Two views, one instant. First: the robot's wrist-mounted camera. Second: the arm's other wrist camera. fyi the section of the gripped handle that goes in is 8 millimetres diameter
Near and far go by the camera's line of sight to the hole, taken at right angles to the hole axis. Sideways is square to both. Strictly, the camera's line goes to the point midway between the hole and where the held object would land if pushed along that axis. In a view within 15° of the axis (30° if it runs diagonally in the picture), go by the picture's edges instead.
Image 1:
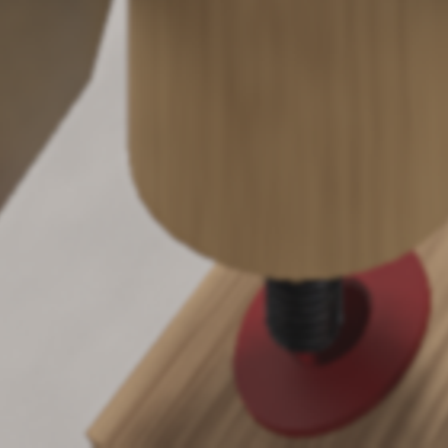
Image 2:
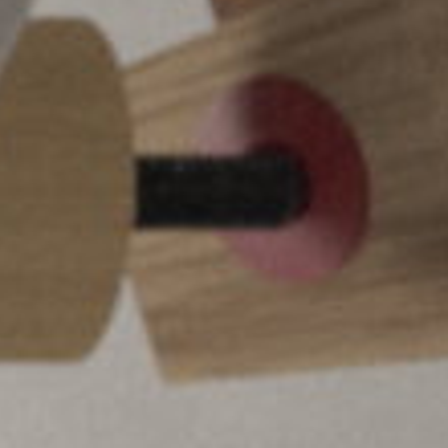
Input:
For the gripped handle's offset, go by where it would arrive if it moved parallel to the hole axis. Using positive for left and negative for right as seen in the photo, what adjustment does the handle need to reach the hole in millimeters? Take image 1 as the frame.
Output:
-2.2 mm
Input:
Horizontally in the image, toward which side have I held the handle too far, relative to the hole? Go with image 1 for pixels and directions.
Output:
The left.
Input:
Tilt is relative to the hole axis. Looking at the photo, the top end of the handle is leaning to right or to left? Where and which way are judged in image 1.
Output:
right
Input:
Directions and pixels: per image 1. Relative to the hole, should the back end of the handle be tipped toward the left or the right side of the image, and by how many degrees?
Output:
Toward the left side, 22 degrees
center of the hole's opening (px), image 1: [329, 320]
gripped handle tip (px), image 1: [303, 321]
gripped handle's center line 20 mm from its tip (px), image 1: [303, 149]
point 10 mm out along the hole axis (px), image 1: [287, 243]
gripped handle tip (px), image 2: [279, 193]
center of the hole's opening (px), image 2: [273, 182]
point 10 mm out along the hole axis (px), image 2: [201, 209]
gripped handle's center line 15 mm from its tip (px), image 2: [135, 193]
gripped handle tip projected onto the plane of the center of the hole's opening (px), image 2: [290, 188]
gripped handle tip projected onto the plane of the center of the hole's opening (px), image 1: [310, 334]
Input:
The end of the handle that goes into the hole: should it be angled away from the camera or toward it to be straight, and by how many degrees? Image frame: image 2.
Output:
Away from the camera, 15°
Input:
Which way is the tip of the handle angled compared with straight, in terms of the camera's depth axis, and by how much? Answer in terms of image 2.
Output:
Toward the camera, 15°
